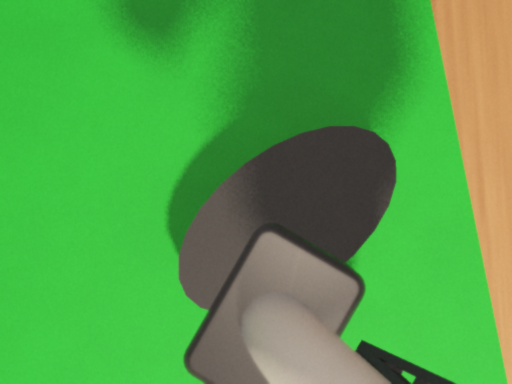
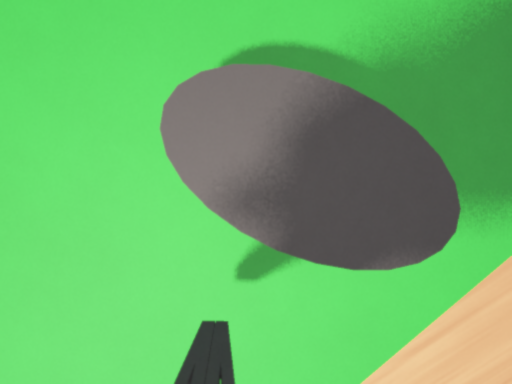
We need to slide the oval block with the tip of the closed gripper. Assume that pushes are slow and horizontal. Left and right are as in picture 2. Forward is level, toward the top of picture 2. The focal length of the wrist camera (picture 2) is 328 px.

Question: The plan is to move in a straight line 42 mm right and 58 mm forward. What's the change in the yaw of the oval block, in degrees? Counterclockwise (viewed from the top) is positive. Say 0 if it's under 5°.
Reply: 30
